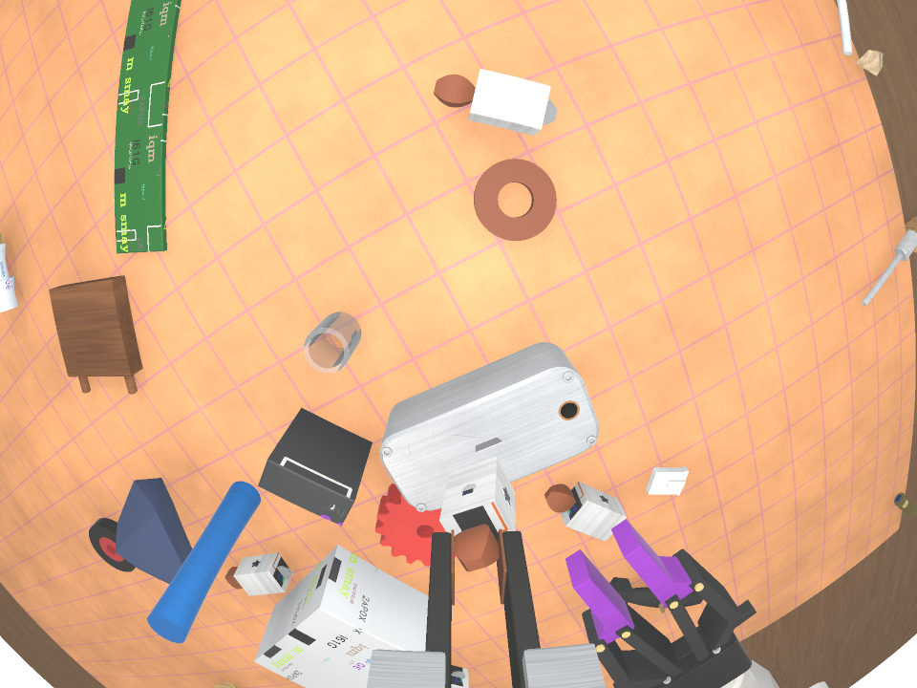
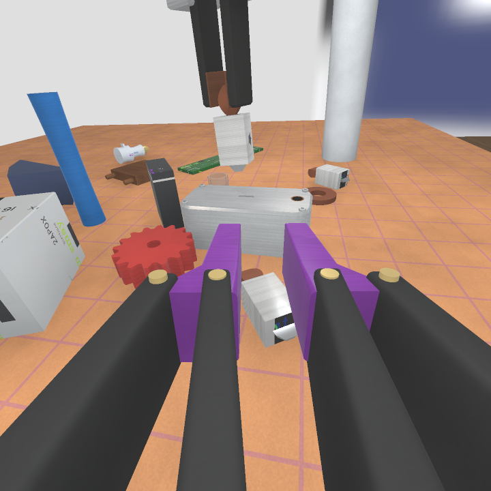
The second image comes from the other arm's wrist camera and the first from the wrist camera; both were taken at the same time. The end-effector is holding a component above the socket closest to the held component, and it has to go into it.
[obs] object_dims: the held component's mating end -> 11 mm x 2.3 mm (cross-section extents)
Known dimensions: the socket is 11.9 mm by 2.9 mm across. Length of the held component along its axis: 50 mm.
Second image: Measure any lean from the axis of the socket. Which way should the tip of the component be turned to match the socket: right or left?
Left

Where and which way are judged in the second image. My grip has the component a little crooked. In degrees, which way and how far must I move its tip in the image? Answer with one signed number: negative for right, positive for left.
4°

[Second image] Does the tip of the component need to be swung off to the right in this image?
No.

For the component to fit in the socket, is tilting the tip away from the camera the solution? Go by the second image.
Yes

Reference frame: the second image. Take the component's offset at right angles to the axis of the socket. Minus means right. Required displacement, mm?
-4 mm
